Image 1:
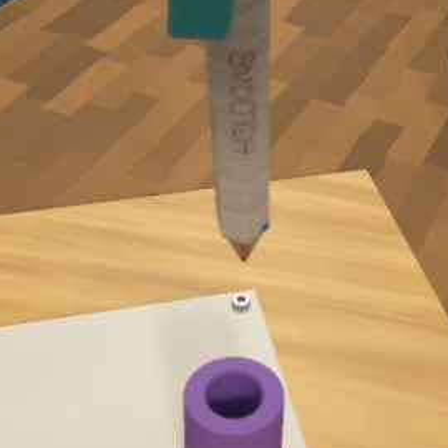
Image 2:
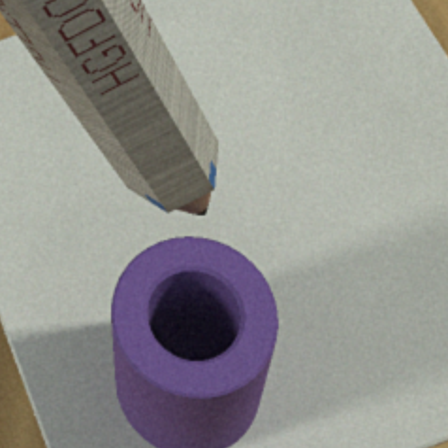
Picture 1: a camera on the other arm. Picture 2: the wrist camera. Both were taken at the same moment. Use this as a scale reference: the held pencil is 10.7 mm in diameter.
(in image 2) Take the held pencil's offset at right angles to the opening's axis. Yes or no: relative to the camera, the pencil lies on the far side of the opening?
No
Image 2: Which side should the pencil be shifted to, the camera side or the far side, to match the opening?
The far side, 1.7 mm.
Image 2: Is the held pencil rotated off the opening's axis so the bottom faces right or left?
right
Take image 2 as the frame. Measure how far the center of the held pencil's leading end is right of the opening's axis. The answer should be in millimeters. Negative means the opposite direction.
-0.1
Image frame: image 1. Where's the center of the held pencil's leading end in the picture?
(243, 259)
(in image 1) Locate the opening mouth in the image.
(234, 394)
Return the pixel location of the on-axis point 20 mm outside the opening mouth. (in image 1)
(235, 329)
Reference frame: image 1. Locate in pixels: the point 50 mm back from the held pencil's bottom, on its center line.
(238, 89)
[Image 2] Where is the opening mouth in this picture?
(193, 313)
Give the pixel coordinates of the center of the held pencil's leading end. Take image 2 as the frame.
(202, 211)
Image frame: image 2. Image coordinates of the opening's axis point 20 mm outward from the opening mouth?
(198, 261)
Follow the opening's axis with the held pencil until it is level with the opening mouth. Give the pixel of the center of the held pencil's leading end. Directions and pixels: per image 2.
(191, 325)
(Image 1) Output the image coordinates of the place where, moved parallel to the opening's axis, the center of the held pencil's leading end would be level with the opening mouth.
(241, 396)
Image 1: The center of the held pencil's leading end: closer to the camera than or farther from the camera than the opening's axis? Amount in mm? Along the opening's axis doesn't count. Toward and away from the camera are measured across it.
closer, 0.6 mm
